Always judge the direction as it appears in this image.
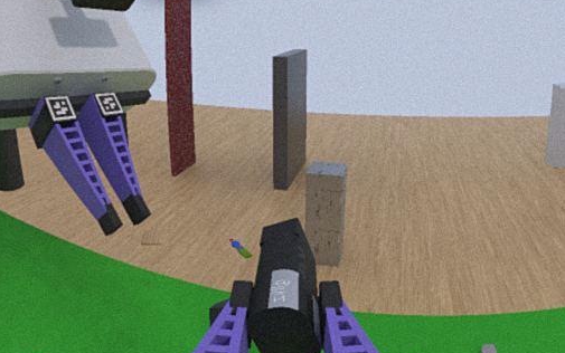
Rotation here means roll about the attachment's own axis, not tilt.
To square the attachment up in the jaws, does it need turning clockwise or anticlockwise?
clockwise

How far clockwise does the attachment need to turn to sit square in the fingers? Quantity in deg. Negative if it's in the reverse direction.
20
